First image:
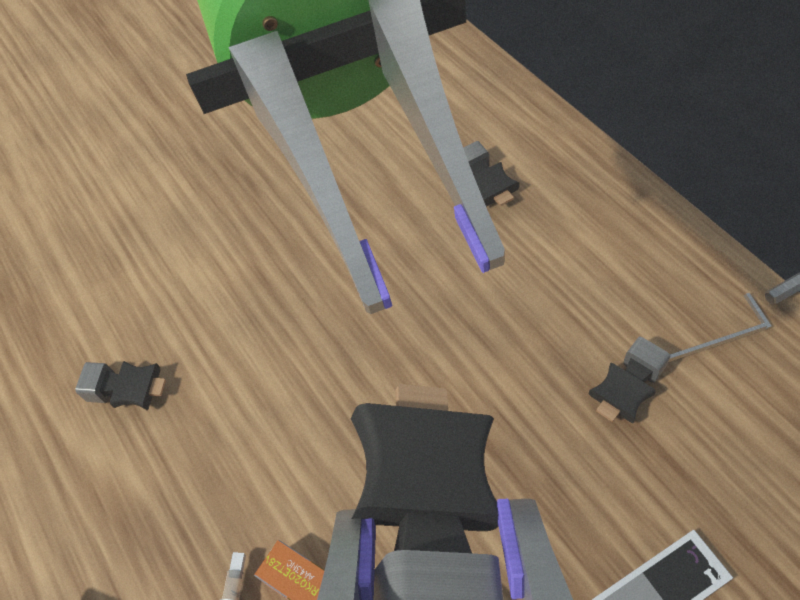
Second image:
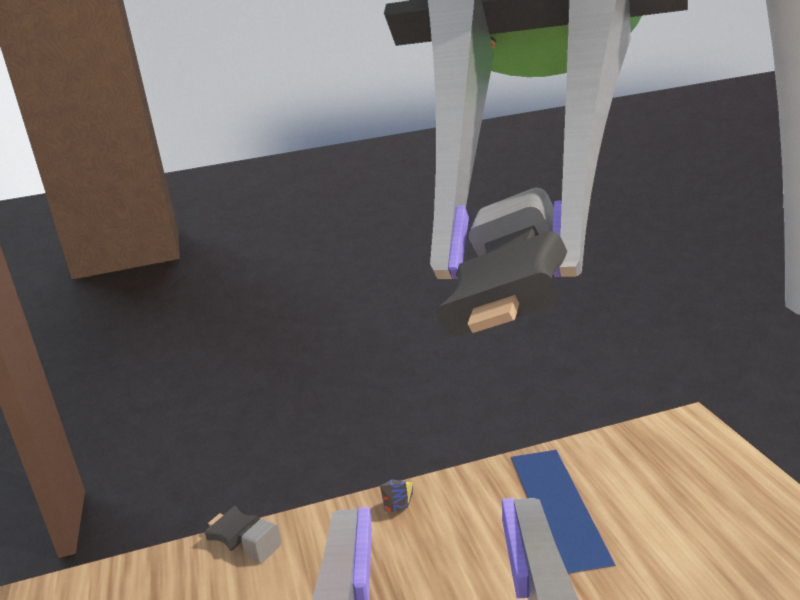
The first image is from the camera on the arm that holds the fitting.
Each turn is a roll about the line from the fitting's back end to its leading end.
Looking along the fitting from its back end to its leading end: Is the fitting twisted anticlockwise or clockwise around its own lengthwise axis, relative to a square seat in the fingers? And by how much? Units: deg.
Clockwise, 19.2°
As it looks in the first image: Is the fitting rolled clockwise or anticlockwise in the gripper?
Clockwise
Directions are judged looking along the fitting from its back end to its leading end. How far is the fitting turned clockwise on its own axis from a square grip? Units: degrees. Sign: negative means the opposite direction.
+19.2
